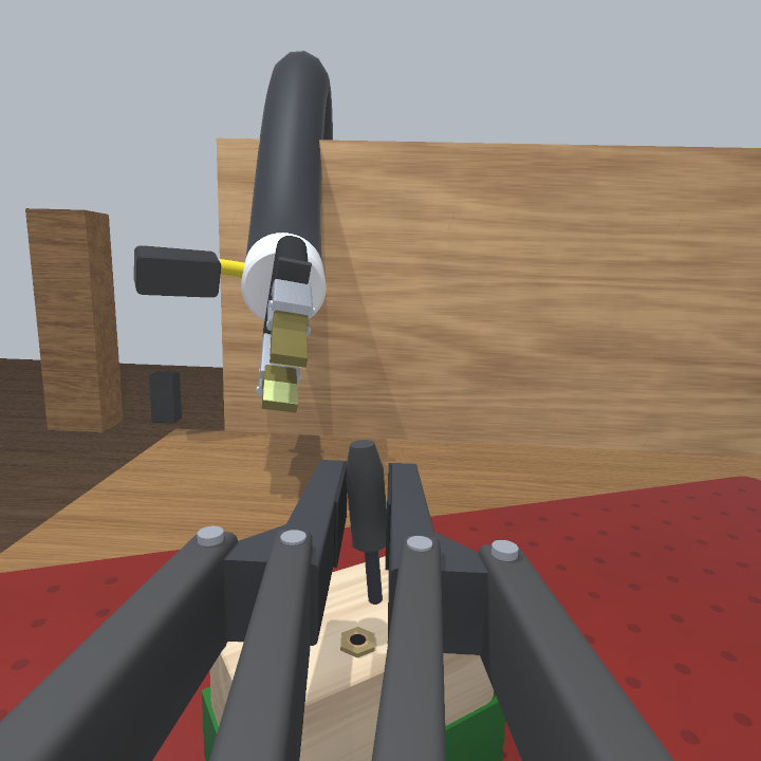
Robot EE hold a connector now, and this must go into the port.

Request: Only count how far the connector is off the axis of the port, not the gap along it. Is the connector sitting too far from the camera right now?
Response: Yes
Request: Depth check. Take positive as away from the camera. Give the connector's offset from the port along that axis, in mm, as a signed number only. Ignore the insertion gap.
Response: +1.6
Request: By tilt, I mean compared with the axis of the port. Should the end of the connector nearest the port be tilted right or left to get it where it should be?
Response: left
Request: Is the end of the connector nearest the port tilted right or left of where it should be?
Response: right
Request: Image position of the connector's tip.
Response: [375, 601]
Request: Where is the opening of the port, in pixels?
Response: [357, 639]
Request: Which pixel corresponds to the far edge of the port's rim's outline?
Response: [358, 634]
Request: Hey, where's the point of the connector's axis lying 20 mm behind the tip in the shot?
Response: [370, 535]
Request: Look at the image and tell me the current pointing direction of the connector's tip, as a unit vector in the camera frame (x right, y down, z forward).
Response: [0.08, 0.98, 0.20]
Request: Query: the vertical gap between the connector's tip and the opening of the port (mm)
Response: 11.0
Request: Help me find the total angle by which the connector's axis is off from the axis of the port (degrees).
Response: 6
